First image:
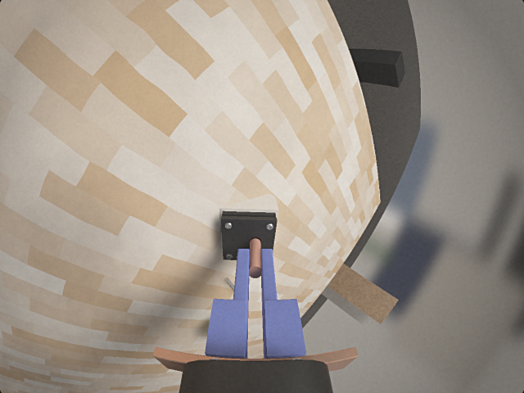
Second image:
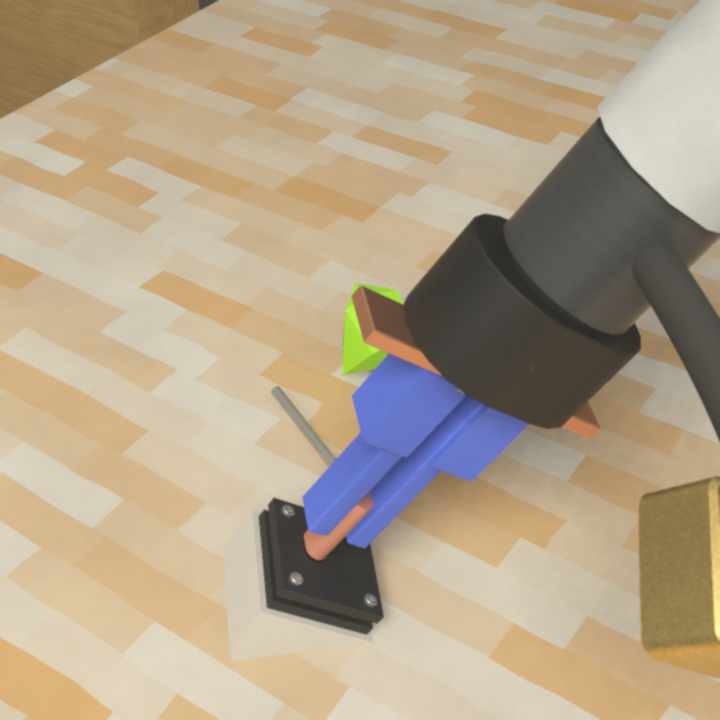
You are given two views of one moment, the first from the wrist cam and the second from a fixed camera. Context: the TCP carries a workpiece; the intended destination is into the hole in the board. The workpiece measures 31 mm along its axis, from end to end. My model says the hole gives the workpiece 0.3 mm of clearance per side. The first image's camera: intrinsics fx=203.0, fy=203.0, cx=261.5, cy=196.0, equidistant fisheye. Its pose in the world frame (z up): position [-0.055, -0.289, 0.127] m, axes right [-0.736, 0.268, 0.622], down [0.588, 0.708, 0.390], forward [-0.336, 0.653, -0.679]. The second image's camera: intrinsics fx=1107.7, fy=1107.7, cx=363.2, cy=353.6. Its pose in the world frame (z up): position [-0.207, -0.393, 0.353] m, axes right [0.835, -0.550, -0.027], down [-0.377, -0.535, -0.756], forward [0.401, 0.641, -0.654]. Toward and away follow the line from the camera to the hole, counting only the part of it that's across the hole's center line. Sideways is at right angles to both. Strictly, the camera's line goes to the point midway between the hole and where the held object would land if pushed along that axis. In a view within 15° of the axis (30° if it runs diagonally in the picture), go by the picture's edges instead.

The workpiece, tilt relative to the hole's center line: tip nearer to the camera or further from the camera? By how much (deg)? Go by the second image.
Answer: nearer, 2°

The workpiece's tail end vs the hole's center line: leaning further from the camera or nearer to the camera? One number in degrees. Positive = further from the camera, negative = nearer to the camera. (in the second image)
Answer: +2

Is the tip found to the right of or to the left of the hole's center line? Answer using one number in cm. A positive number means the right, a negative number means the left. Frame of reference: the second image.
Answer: -0.05

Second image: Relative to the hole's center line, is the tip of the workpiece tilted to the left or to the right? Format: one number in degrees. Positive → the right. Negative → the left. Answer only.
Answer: -2

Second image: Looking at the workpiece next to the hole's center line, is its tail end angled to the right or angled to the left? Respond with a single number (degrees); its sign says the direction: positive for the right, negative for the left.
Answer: +2
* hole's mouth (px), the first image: [255, 243]
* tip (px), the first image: [255, 244]
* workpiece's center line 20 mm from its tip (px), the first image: [255, 261]
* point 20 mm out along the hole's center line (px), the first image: [256, 260]
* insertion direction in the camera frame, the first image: [-0.07, -0.45, 0.89]
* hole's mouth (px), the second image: [314, 547]
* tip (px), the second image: [314, 545]
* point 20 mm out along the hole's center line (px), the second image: [342, 514]
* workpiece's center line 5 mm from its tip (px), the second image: [321, 537]
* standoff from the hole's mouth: 0.04 cm
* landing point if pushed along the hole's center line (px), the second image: [314, 546]
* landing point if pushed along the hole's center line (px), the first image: [255, 244]
